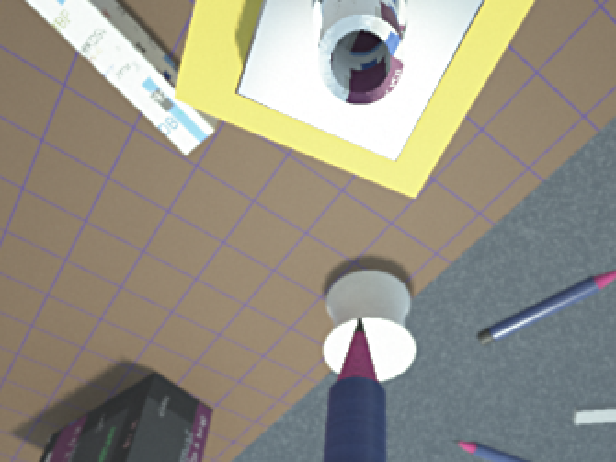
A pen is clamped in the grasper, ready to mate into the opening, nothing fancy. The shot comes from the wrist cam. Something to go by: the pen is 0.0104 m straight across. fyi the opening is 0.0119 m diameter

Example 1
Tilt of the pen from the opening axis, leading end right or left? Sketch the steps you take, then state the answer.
Leading end at (360, 320)
30 mm back along its center line: (355, 447)
If it were straight, that would be at (361, 445)
The difference has a component of 6.0 px left
At about 6.05 px/mm, that's 6.0 / 6.05 = 1.0 mm
Its rear end leans asin(1.0 / 30) = 2° that way, so its leading end points right
Answer: right

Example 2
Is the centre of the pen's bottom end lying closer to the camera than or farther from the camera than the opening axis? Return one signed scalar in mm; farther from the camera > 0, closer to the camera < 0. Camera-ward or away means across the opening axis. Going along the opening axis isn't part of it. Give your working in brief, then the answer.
Leading end at (360, 320), opening at (360, 62)
Gap along the axis ≈ 32.3 mm
Pushed straight in, it lands at (359, 228)
Its miss has a component of 163.4 px farther from the camera
Scale that way ≈ 4.26 px/mm
Offset = 163.4 / 4.26 = 38.4 mm
Answer: 38.4

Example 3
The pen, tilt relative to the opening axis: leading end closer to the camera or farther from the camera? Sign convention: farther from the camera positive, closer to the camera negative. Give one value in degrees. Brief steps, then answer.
Leading end at (360, 320)
30 mm back along its center line: (355, 447)
If it were straight, that would be at (361, 445)
The difference has a component of 1.9 px farther from the camera
At about 3.47 px/mm, that's 1.9 / 3.47 = 0.5 mm
Its rear end leans asin(0.5 / 30) = 1° that way, so its leading end points closer to the camera
Answer: -1
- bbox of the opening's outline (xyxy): [330, 29, 391, 93]
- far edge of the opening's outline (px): (361, 93)
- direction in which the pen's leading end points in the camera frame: [0.05, -0.72, 0.70]
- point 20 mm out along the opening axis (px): (361, 106)
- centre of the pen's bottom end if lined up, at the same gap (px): (362, 140)
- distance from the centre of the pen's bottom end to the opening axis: 38.4 mm
